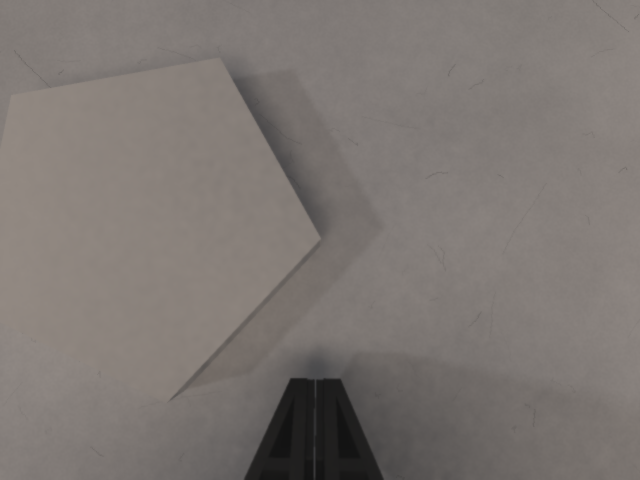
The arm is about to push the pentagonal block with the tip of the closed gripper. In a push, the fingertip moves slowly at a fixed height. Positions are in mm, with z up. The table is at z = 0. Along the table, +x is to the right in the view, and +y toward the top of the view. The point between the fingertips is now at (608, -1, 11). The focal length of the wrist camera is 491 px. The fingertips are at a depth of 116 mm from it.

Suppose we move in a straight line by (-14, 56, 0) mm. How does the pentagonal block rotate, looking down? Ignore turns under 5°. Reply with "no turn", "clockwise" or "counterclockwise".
counterclockwise

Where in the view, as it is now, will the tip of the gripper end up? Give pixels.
(258, 171)

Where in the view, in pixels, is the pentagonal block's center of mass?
(149, 221)

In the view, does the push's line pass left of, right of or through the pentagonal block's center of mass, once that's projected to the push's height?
Right of it
